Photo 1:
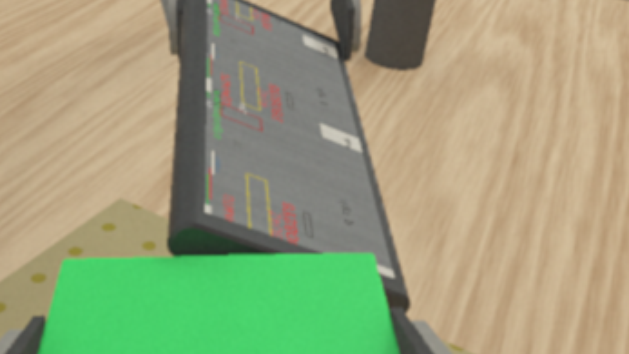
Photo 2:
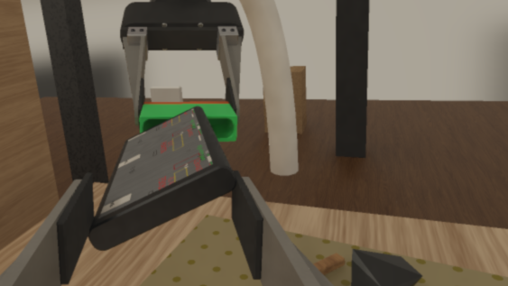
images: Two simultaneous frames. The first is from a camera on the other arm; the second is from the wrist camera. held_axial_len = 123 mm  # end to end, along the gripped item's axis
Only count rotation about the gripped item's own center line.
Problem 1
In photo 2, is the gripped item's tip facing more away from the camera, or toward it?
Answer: away

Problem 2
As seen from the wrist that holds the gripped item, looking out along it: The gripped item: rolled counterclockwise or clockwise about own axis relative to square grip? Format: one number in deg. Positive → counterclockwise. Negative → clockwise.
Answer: 26

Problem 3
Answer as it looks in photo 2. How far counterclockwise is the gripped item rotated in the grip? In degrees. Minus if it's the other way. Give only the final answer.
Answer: 26

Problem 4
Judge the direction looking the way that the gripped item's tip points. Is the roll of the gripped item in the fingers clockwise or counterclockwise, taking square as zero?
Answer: counterclockwise

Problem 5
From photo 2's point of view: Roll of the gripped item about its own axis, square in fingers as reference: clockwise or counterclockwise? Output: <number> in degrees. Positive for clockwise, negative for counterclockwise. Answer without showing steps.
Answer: -26
